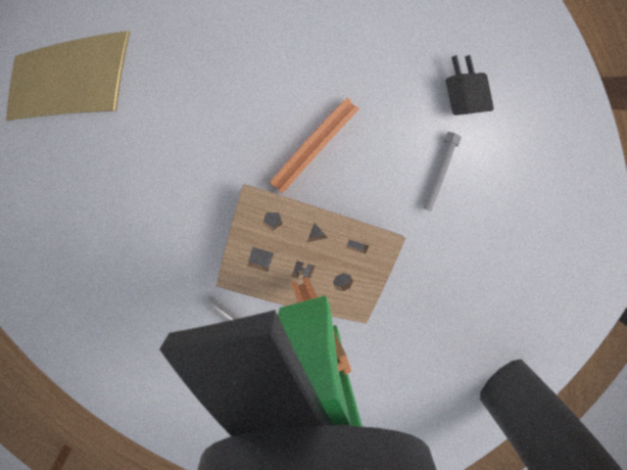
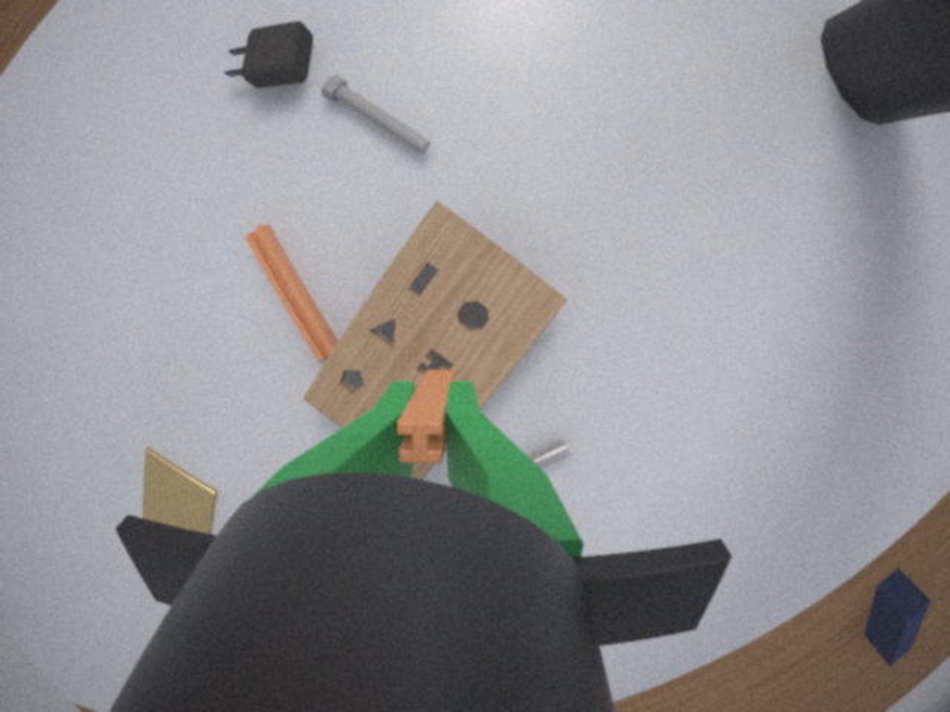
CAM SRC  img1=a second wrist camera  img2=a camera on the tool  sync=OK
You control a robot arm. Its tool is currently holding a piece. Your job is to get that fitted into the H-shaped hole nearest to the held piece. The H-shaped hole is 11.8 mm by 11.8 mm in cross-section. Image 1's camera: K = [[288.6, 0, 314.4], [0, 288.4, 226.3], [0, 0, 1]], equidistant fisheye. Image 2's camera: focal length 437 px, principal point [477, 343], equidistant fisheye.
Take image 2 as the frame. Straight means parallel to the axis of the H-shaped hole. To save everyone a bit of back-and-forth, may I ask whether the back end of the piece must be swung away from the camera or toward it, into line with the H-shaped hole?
Away
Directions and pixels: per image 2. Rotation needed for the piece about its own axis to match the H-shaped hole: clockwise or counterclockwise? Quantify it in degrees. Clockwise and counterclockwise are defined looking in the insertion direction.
Clockwise, 37 deg
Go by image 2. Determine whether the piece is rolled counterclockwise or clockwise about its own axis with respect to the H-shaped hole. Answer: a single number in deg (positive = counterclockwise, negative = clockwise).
37
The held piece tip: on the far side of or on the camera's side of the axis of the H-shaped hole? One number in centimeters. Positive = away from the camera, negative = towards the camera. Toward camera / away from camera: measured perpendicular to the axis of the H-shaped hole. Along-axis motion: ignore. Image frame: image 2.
0.13
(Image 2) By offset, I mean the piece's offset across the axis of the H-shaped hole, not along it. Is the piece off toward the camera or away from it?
away
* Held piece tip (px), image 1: [301, 286]
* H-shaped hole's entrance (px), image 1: [302, 271]
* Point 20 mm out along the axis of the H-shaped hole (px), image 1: [305, 286]
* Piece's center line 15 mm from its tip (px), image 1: [306, 298]
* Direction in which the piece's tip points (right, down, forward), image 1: [-0.22, -0.26, 0.94]
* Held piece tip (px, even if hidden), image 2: [441, 382]
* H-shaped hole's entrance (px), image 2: [434, 367]
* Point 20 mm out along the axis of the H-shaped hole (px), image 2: [428, 382]
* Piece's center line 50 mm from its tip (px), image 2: [429, 417]
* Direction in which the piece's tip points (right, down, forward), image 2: [-0.01, -0.12, 0.99]
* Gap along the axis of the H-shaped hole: 1.18 cm
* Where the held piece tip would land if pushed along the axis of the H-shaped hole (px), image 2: [443, 374]
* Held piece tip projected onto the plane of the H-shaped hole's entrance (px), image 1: [300, 278]
